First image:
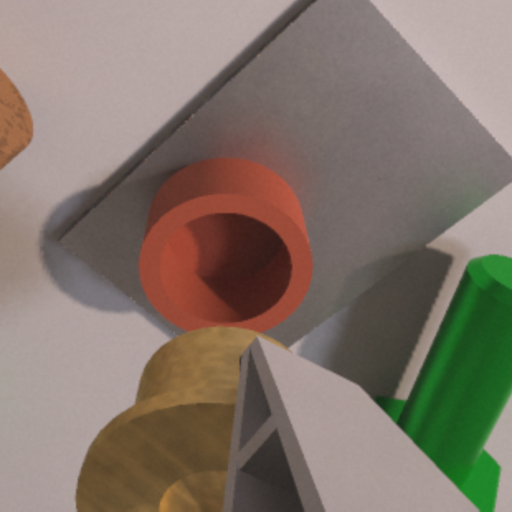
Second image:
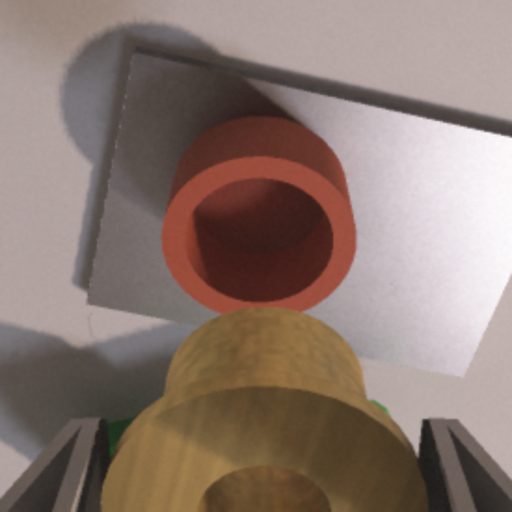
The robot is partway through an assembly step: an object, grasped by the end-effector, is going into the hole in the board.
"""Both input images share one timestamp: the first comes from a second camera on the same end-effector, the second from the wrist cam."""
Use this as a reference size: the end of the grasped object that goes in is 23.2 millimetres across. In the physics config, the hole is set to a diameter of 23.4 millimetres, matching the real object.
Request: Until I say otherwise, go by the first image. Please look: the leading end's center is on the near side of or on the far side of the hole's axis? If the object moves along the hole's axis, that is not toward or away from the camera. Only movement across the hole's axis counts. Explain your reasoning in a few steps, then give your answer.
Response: The first image: leading end at (226, 398), hole at (225, 270)
The second image: leading end at (265, 389), hole at (259, 242)
Let g be the gap along the axis, d the offset away from the first image's camera, and s the offset to the right in the first image
s ≈ -0.1 mm
In the first image it looks 16.4 mm out along the axis: 0.59 g + 0.81 d = 16.4
In the second image it looks 0.9 mm across the axis (right is positive): -0.84 d + 0.54 s = 0.9
Solving: g = 29.4 mm, d = -1.1 mm
=> Near side
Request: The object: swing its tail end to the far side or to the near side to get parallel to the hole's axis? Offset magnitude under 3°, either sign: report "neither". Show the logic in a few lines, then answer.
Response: If it were straight, the object would be seen about 46° from end-on
It's seen about 45° from end-on
Its tail end leans 46 - 45 = 1° to the near side, so its leading end points to the far side
=> neither
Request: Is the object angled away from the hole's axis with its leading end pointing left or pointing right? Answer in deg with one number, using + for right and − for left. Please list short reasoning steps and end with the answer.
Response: Leading end at (226, 398)
10 mm back along its center line: (222, 464)
If it were straight, that would be at (226, 466)
The difference has a component of 4.4 px left
At about 8.56 px/mm, that's 4.4 / 8.56 = 0.5 mm
Its tail end leans asin(0.5 / 10) = 3° that way, so its leading end points right
=> 3
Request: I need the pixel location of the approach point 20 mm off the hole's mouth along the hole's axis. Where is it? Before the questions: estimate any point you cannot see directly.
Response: (226, 352)
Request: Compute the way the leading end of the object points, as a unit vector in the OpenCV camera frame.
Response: [0.06, -0.35, 0.93]
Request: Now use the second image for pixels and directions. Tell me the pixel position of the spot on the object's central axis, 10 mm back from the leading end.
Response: (264, 462)
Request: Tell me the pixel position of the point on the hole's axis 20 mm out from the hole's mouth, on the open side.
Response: (257, 335)
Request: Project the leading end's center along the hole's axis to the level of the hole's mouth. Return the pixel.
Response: (265, 238)
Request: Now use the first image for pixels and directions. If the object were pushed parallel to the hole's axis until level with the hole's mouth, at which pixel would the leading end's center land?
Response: (225, 264)
